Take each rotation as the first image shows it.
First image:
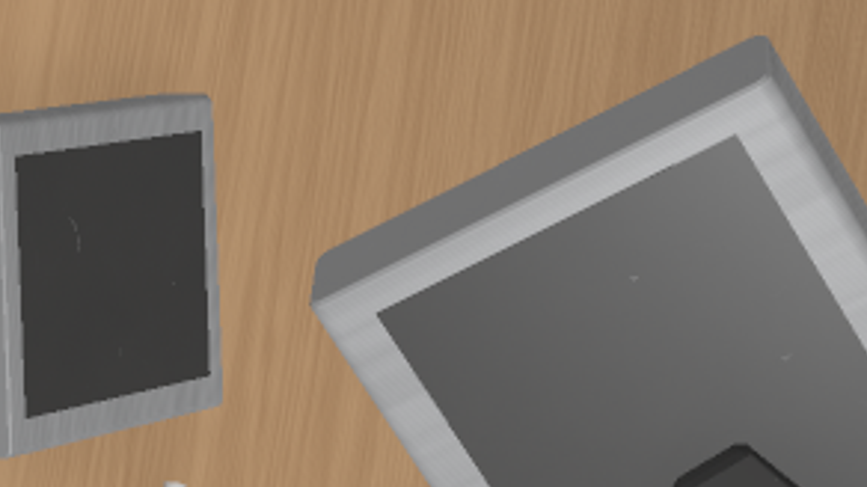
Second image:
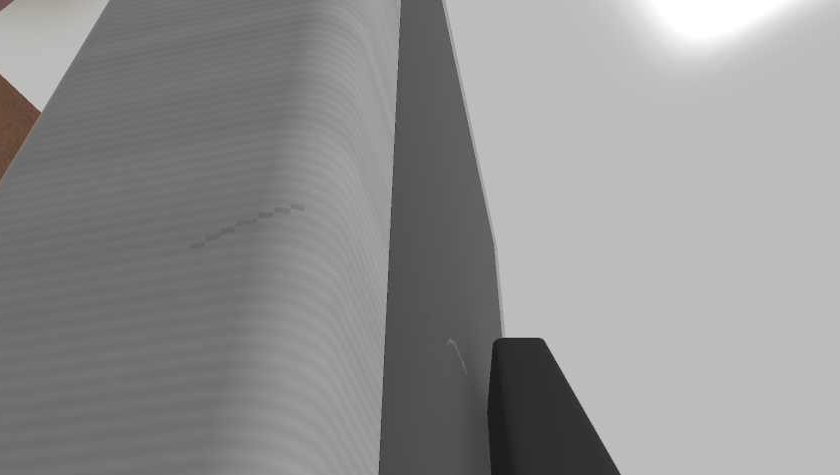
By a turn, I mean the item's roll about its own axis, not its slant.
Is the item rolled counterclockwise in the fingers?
No
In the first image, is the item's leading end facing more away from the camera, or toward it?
Toward
